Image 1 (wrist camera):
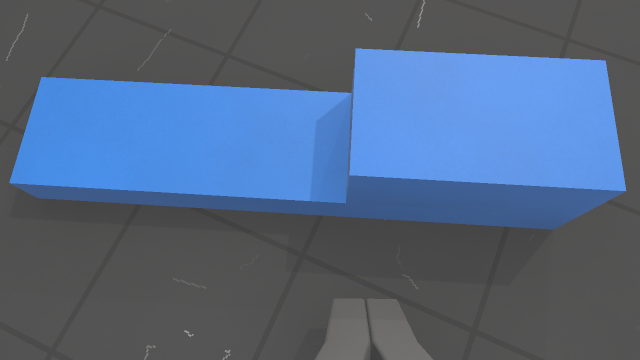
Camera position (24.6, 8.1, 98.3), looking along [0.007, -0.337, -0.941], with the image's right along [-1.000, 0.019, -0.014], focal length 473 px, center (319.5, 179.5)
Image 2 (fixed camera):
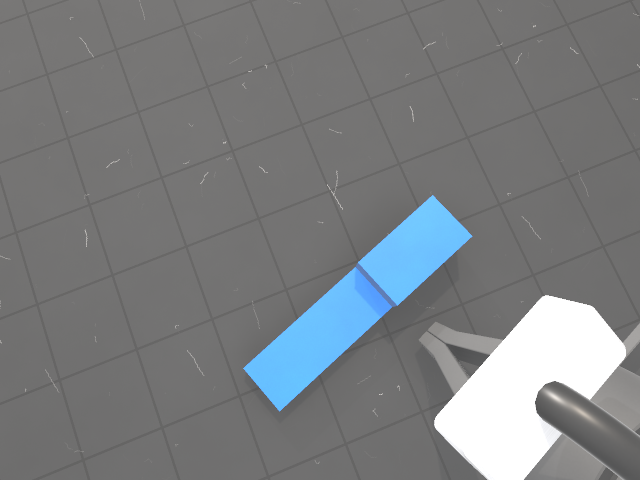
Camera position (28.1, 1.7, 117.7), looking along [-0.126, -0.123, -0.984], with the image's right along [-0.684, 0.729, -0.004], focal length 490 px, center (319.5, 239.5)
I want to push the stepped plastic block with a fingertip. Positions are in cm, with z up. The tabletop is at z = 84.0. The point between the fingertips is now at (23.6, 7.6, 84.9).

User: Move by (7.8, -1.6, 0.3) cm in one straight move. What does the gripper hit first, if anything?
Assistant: Nothing

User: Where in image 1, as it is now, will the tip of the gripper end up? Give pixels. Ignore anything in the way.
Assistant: (77, 275)

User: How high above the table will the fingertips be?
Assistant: 1.2 cm
